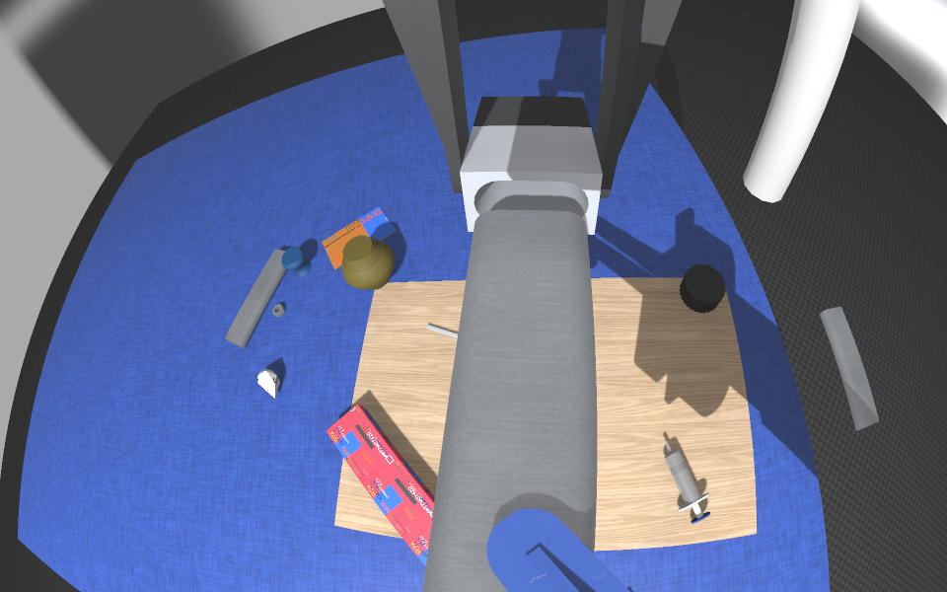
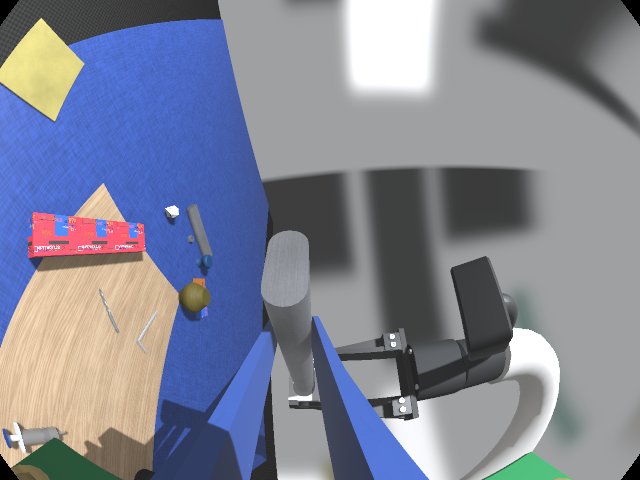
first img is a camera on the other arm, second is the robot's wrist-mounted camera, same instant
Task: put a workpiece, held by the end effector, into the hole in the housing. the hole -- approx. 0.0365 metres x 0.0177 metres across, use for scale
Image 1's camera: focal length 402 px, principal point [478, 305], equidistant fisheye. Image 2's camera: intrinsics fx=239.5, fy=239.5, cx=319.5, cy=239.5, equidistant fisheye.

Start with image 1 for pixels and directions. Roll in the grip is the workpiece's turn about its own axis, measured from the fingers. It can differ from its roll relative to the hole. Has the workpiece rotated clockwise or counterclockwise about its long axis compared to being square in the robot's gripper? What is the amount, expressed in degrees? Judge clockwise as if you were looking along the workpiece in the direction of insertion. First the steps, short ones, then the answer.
Across its tip, its midline runs from [475, 227] to [585, 229]
Square in the fingers, that would run from [475, 227] to [585, 229]
So it's rolled about 0°
So: 0°

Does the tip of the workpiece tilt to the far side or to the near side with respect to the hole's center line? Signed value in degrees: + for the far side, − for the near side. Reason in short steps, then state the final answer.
Tip at [530, 228]
50 mm back along its center line: [523, 387]
If it were straight, that would be at [523, 379]
The difference has a component of 9.5 px to the far side
At about 2.07 px/mm, that's 9.5 / 2.07 = 4.6 mm
Its rear end leans asin(4.6 / 50) = 5° that way, so its tip points to the near side
So: -5

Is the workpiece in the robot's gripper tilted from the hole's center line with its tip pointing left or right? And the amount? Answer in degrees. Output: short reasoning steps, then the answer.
Tip at [530, 228]
50 mm back along its center line: [523, 387]
If it were straight, that would be at [523, 379]
The difference has a component of 0.8 px right
At about 4.48 px/mm, that's 0.8 / 4.48 = 0.2 mm
Its rear end leans asin(0.2 / 50) = 0° that way
So: 0°
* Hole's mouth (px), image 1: [531, 203]
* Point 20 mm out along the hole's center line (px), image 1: [529, 246]
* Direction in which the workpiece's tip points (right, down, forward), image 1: [0.10, -0.83, 0.54]
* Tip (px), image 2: [304, 372]
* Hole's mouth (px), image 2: [303, 375]
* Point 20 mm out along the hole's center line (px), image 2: [305, 369]
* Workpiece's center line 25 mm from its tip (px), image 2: [302, 363]
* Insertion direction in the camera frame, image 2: [-0.10, 0.73, 0.67]
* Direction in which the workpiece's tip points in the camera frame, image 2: [-0.01, 0.73, 0.68]
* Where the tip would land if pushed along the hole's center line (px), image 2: [303, 375]
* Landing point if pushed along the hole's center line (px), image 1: [531, 205]
